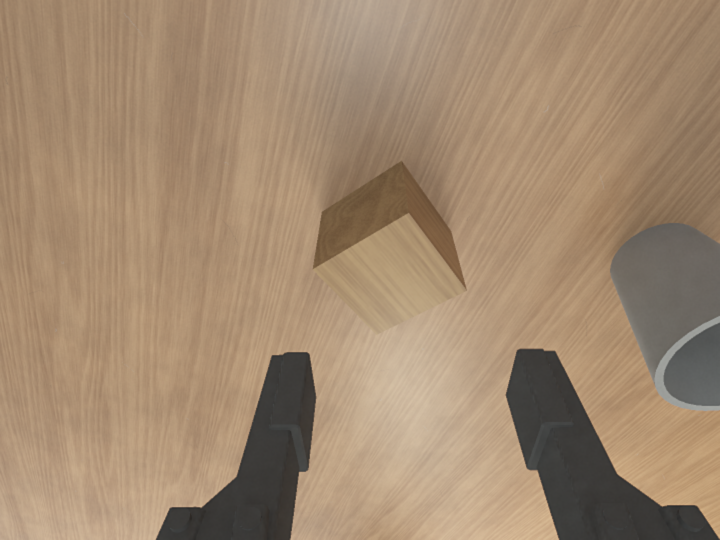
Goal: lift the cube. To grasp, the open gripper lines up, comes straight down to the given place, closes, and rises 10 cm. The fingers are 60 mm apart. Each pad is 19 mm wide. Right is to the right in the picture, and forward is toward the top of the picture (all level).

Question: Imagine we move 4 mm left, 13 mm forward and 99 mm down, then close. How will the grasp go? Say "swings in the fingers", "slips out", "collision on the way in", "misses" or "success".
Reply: slips out

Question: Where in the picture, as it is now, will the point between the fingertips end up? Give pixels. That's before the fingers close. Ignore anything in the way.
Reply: (388, 185)

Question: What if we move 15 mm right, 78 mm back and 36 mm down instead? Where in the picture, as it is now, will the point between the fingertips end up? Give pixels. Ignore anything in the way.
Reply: (425, 422)

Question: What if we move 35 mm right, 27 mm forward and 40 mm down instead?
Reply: (511, 230)

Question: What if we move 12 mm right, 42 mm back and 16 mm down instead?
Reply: (431, 412)

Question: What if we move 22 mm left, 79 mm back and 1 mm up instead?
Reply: (344, 501)
